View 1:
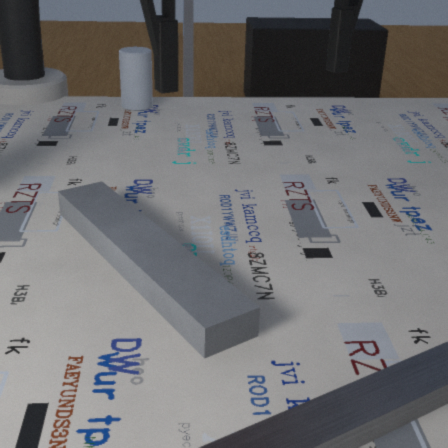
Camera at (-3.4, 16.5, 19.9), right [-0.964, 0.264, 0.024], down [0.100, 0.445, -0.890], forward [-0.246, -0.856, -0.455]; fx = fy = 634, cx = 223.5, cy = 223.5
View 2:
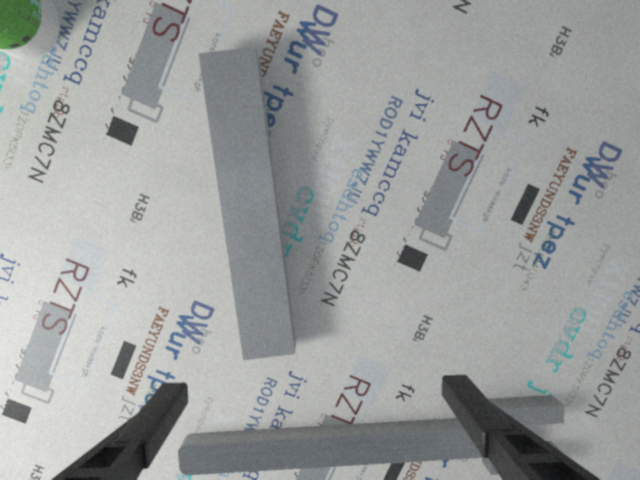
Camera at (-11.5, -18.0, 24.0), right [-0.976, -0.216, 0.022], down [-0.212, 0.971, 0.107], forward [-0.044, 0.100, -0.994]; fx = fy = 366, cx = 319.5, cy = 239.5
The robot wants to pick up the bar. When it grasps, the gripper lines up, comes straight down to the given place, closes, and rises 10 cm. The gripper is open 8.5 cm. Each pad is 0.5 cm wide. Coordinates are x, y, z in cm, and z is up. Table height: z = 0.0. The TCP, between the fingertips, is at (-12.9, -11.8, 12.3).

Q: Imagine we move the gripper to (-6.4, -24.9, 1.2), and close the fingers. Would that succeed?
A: Yes

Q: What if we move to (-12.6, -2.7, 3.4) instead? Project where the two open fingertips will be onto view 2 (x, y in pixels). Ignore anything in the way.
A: (205, 456) and (346, 451)

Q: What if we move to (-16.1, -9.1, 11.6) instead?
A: (269, 468) and (499, 460)

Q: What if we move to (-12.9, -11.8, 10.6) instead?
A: (203, 369) and (425, 363)

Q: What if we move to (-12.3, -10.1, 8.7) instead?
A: (194, 384) and (388, 379)
